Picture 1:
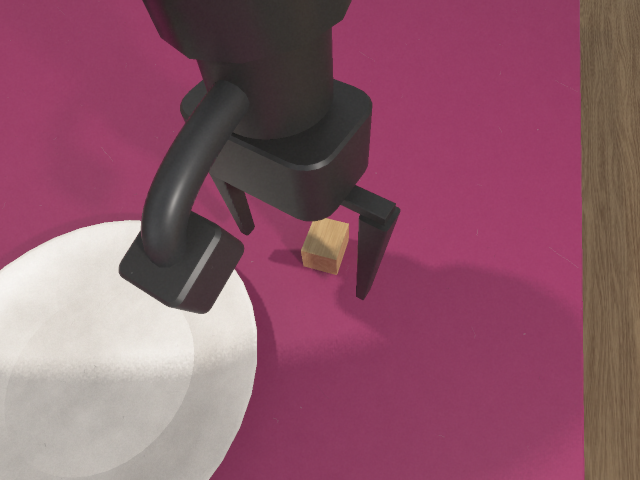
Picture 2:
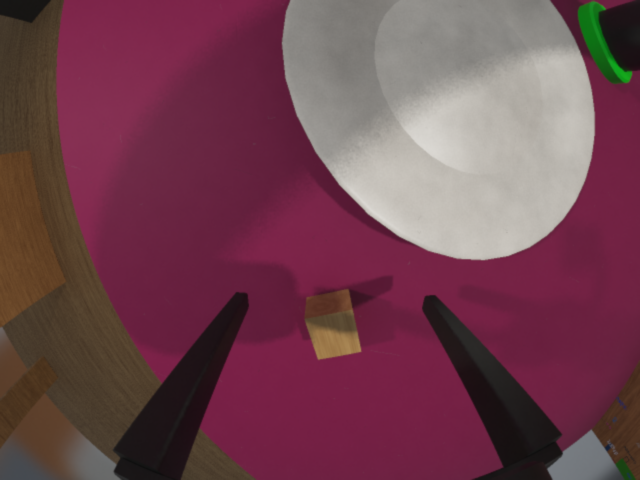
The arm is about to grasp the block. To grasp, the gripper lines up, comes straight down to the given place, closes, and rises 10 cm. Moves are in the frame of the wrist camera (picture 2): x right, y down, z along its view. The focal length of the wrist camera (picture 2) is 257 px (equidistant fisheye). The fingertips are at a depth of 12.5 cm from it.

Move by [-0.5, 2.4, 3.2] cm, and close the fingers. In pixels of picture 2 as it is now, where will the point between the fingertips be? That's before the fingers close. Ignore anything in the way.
[326, 327]

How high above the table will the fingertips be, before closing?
1.0 cm

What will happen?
It's held firmly, and lifts cleanly.

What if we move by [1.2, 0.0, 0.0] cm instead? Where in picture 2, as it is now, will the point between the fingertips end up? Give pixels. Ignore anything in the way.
[361, 303]

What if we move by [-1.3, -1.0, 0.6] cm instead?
[311, 281]

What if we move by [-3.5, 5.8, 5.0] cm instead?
[285, 361]

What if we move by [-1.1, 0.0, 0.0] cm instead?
[316, 303]
